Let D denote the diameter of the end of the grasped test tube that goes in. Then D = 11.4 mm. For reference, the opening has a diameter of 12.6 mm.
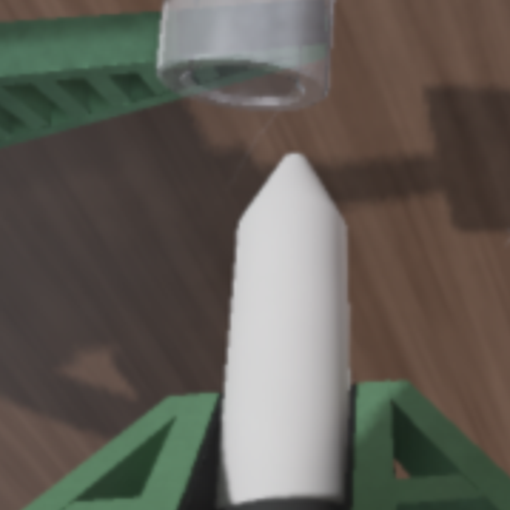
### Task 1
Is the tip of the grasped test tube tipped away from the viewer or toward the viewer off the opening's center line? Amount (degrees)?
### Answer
Away, 31°

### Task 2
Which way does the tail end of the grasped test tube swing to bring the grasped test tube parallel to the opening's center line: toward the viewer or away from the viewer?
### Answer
Away

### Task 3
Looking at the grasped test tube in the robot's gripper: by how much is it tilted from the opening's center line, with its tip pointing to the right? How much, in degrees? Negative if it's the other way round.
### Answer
-1
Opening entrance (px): (243, 87)
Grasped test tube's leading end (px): (295, 162)
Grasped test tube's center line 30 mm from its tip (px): (287, 399)
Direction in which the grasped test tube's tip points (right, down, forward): [-0.07, -0.76, 0.64]
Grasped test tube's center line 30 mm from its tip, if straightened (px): (277, 432)
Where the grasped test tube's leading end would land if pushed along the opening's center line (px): (300, 89)
